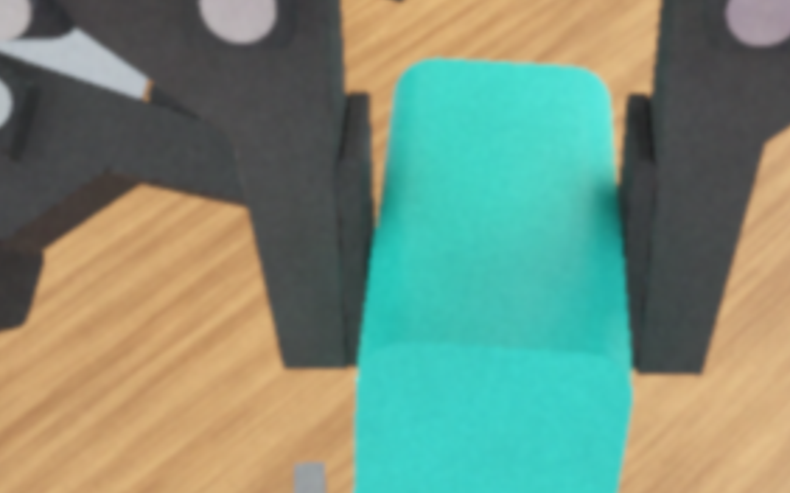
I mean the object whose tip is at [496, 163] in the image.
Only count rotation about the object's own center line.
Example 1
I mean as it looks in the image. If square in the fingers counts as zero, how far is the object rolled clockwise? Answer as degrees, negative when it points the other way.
3
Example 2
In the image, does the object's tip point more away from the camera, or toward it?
away
